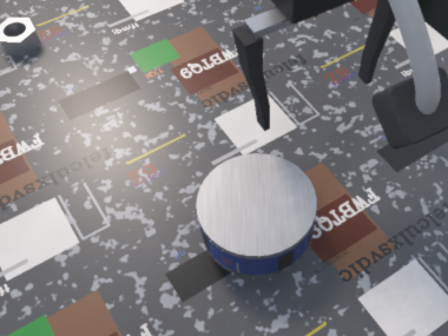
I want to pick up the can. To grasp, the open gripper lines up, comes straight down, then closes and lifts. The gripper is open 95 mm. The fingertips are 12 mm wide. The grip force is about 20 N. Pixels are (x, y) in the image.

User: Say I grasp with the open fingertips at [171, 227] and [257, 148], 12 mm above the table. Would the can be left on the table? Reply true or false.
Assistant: true
